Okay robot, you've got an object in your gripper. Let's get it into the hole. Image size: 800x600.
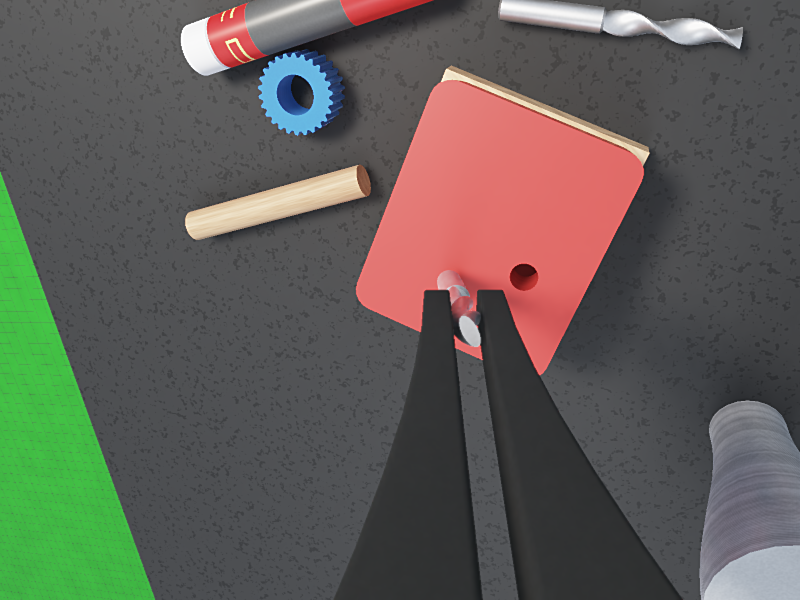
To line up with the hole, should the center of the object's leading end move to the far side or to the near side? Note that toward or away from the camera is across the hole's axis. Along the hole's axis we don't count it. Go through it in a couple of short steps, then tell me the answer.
Leading end at (449, 281), hole at (523, 277)
Gap along the axis ≈ 3.5 mm
Pushed straight in, it lands at (450, 279)
Its miss has a component of 26.8 px to the far side
Scale that way ≈ 2.91 px/mm
Offset = 26.8 / 2.91 = 9.2 mm
So: near side

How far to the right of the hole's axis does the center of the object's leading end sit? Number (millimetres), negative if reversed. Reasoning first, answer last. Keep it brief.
Leading end at (449, 281), hole at (523, 277)
Gap along the axis ≈ 3.5 mm
Pushed straight in, it lands at (450, 279)
Its miss has a component of 68.3 px left
Scale that way ≈ 3.03 px/mm
Offset = 68.3 / 3.03 = 22.5 mm
So: -22.5

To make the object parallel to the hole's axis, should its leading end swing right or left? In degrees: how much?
right, 9°

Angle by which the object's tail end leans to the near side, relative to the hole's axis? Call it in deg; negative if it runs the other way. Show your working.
Leading end at (449, 281)
50 mm back along its center line: (461, 310)
If it were straight, that would be at (421, 330)
The difference has a component of 31.1 px to the near side
At about 3.59 px/mm, that's 31.1 / 3.59 = 8.7 mm
Its tail end leans asin(8.7 / 50) = 10° that way, so its leading end points to the far side
So: 10
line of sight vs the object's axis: 9°
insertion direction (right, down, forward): [0.20, -0.26, 0.94]
